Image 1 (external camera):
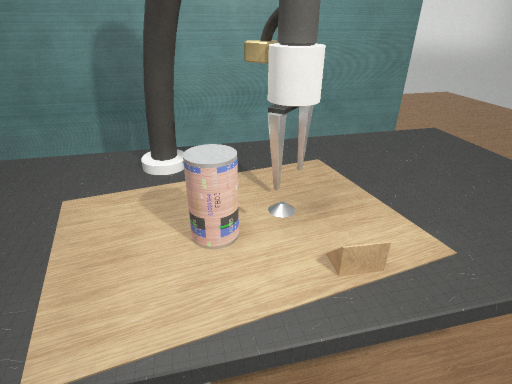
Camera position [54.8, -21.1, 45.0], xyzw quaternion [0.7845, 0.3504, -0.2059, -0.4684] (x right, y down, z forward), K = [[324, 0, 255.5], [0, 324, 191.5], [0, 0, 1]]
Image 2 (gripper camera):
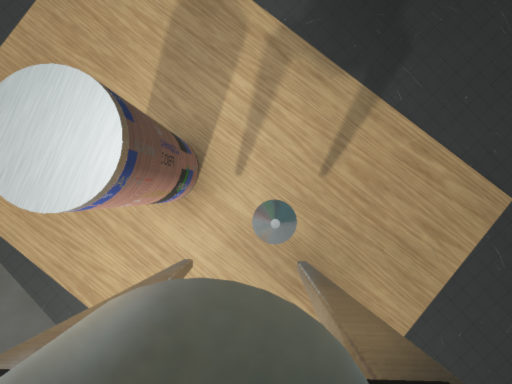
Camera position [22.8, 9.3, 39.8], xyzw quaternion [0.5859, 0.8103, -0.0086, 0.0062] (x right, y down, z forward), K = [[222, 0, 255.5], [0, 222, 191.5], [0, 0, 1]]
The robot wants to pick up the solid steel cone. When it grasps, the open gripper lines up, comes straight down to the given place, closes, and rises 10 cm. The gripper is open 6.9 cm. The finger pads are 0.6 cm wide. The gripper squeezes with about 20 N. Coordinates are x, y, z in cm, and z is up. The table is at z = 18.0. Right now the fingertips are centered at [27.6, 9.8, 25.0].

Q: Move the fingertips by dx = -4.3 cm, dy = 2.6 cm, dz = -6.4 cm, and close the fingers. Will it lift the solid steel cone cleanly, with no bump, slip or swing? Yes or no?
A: No
